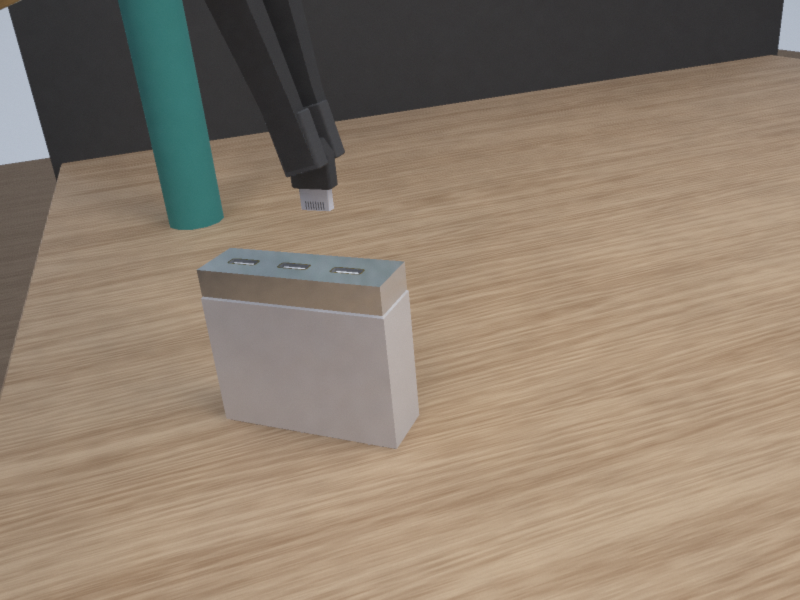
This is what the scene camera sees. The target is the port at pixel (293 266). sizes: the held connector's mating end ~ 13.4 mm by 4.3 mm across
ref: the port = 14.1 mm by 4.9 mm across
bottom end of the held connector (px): (317, 209)
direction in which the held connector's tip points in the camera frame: [0.08, 0.90, 0.42]
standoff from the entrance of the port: 31.2 mm
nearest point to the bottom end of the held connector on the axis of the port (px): (283, 199)
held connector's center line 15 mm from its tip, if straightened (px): (313, 173)
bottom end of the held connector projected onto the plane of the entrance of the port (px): (327, 278)
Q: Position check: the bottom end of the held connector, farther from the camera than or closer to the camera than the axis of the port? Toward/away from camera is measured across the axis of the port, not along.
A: closer
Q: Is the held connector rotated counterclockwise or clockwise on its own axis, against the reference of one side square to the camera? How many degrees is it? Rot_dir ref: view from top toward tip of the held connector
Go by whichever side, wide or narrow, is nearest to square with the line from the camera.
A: clockwise, 29°
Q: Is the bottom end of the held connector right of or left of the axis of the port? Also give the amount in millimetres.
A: right, 13.6 mm
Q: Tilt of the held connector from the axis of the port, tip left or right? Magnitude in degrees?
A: 0°
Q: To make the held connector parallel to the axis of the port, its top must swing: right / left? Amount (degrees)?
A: 0°
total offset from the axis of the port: 23.6 mm
